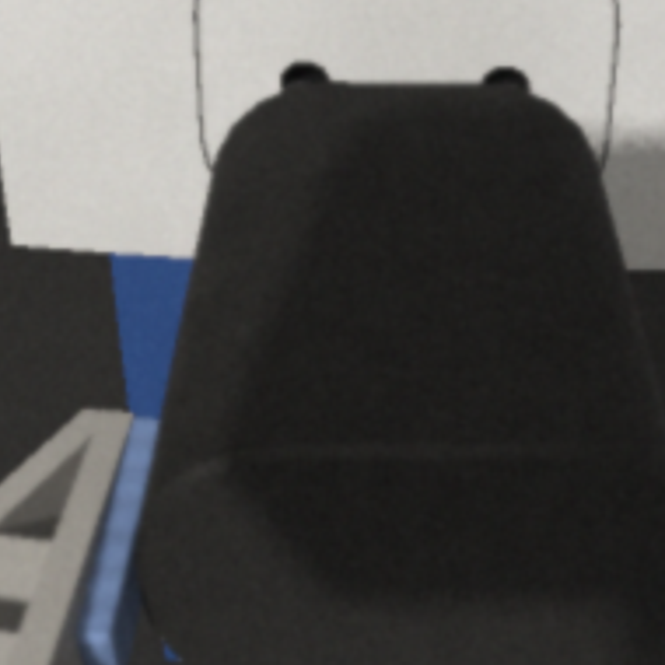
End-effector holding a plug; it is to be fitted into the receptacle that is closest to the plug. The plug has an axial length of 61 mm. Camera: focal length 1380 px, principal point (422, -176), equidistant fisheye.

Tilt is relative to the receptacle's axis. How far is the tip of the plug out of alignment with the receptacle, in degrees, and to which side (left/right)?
2 degrees, left
